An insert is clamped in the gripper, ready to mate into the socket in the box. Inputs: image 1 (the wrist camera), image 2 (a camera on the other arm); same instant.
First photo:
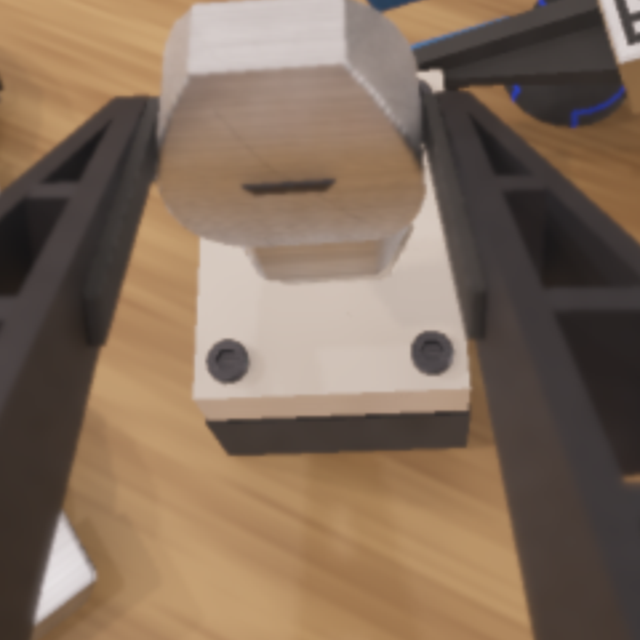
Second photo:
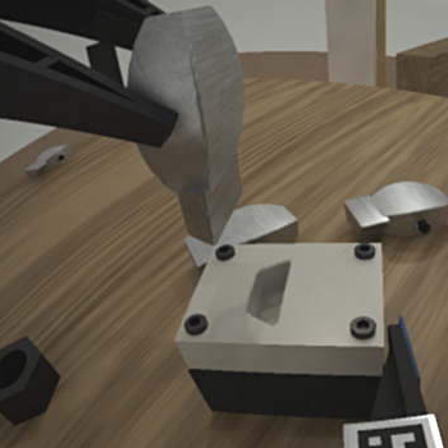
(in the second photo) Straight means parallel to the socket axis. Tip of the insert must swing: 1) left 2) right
2

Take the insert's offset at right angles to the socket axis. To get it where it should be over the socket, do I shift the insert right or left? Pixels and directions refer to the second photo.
right

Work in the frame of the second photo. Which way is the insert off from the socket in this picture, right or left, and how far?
Left, 10 mm

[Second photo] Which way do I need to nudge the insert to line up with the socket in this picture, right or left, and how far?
Right, 10 mm

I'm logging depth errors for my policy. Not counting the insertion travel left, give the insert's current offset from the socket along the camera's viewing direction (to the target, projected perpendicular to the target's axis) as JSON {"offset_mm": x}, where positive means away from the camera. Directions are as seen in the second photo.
{"offset_mm": 4}

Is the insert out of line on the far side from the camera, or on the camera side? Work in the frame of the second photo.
On the far side from the camera, 4 mm.

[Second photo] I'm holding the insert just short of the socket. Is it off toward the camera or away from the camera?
It's off away from the camera.
